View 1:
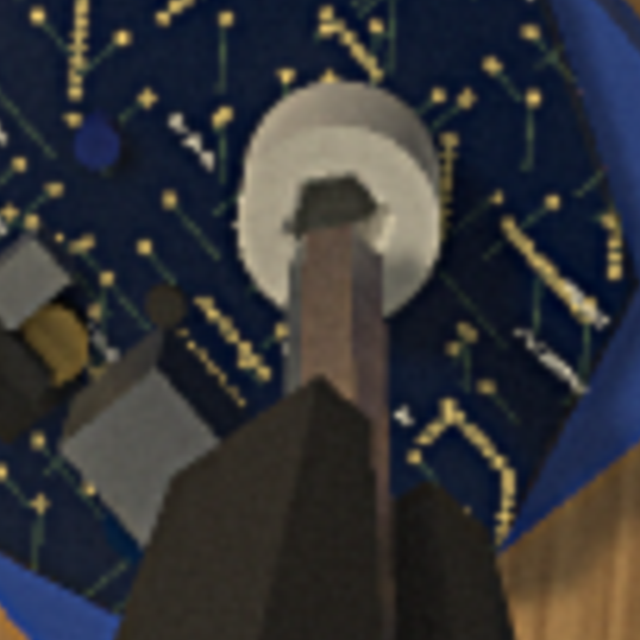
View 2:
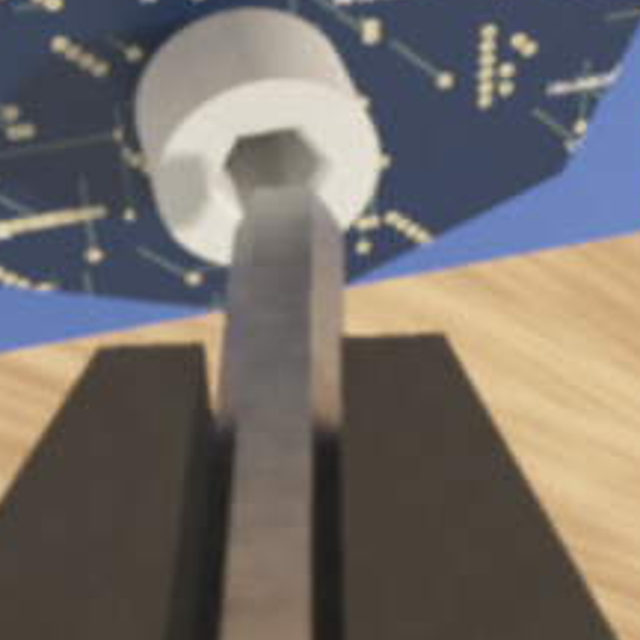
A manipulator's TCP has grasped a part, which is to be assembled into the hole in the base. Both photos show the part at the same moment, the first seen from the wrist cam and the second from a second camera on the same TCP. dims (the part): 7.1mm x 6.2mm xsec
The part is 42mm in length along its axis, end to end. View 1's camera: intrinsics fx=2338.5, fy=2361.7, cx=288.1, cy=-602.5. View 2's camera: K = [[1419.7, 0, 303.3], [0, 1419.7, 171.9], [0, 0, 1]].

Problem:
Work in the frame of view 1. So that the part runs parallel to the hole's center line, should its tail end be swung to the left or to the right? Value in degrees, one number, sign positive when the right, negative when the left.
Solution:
-4

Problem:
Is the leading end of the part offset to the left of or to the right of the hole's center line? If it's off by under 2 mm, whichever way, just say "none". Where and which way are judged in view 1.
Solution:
none

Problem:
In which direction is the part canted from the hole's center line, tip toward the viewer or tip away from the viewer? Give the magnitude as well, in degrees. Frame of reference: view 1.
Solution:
toward, 16°

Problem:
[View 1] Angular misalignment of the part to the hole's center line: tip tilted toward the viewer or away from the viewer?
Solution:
toward
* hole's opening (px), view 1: (338, 225)
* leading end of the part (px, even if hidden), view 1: (334, 258)
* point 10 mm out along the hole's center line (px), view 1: (333, 283)
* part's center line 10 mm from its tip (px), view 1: (335, 356)
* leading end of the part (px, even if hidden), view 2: (287, 225)
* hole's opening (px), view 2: (269, 176)
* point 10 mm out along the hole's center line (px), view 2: (303, 268)
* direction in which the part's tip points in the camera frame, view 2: [0.01, -0.47, 0.88]
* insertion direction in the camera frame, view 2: [-0.24, -0.57, 0.78]
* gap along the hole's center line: 0.6 cm
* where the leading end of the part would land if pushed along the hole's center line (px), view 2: (269, 175)
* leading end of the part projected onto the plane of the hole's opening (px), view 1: (337, 226)
